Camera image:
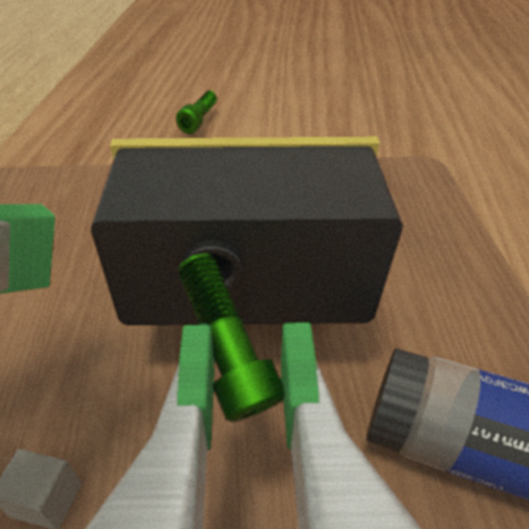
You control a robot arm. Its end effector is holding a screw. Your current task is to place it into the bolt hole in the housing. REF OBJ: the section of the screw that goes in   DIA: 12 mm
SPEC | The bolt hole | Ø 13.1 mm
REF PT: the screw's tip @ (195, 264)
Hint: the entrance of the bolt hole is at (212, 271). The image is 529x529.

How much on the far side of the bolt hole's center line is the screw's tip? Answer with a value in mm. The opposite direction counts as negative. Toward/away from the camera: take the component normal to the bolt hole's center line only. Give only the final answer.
-11.9
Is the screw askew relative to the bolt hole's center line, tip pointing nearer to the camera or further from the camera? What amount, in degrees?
21.6 deg nearer
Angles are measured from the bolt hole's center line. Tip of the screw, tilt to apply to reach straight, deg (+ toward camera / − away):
-21.6°
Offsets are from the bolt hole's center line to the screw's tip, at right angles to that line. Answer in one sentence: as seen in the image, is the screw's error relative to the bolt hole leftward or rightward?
Its error is leftward.
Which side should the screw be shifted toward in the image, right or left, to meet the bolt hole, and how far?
Right, 5.6 mm
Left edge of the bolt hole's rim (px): (193, 270)
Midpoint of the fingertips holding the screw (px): (247, 348)
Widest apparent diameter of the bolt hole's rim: 39 px
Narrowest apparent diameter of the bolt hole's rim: 30 px
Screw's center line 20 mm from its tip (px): (220, 322)
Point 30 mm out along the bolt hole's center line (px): (209, 339)
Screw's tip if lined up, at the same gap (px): (211, 294)
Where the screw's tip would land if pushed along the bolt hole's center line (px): (197, 241)
